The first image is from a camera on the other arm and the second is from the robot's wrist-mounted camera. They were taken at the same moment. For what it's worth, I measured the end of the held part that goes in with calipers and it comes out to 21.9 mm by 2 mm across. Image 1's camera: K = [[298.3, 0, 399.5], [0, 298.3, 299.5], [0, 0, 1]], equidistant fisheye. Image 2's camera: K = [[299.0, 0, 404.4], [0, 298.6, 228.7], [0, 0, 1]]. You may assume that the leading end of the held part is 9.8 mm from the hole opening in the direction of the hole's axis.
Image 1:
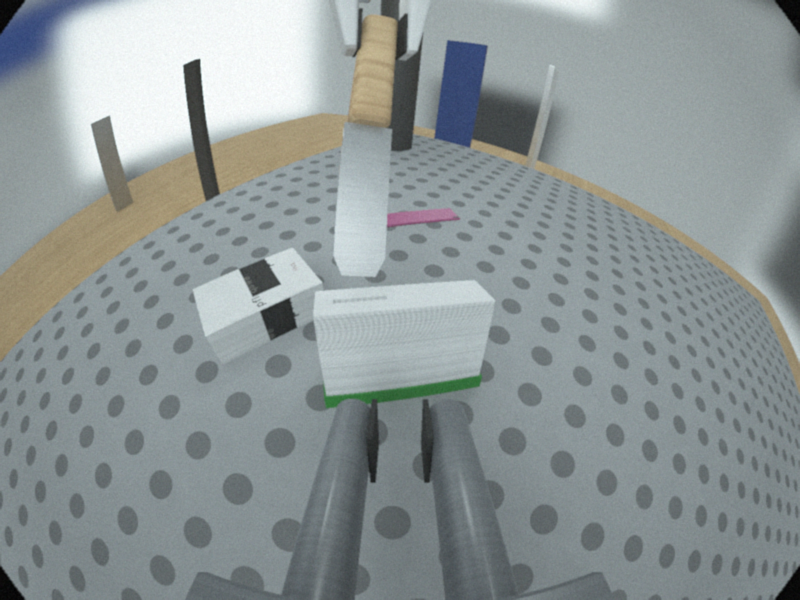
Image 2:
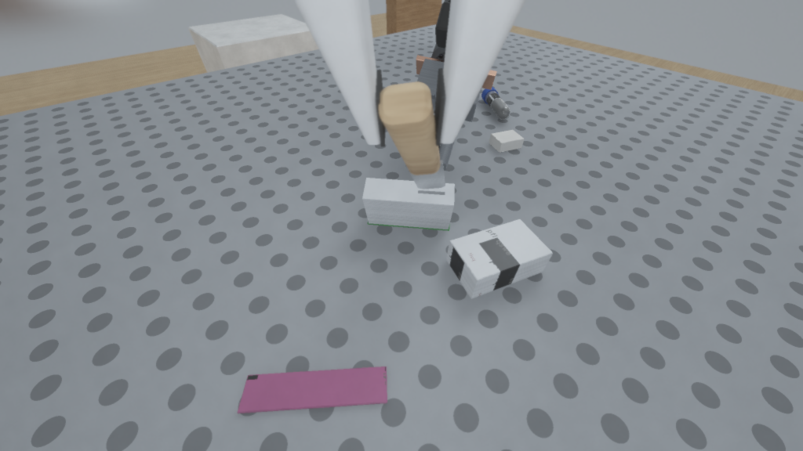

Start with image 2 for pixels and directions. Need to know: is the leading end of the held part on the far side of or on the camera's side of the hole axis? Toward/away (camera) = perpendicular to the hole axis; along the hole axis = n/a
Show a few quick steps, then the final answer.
Image 2: tip at [432, 188], hole at [431, 192]
Image 1: tip at [358, 276], hole at [360, 299]
Let g be the gap along the axis, d the offset away from image 2's camera, and s the offset to the right in image 2
s ≈ 0.2 mm
In image 2 it looks 3.8 mm out along the axis: 0.57 g + 0.82 d = 3.8
In image 1 it looks 9.7 mm out along the axis: 0.89 g - 0.46 d - 0.02 s = 9.7
Solving: g = 9.8 mm, d = -2.2 mm
Answer: camera's side

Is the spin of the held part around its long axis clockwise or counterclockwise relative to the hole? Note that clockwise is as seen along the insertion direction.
counterclockwise

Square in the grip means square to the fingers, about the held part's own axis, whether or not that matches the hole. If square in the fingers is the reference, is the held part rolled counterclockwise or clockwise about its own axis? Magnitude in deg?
counterclockwise, 2°

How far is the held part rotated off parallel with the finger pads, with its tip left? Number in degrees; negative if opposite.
-9

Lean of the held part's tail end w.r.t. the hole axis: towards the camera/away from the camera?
towards

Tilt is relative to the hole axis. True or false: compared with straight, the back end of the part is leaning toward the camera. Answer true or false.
true
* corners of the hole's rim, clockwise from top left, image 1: [332, 299], [386, 295], [387, 299], [332, 303]
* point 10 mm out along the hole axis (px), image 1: [359, 277]
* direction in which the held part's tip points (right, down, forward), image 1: [-0.04, 1.00, 0.06]
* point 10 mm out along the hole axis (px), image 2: [432, 185]
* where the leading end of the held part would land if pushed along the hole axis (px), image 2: [431, 194]
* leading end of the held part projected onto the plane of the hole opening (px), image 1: [359, 297]
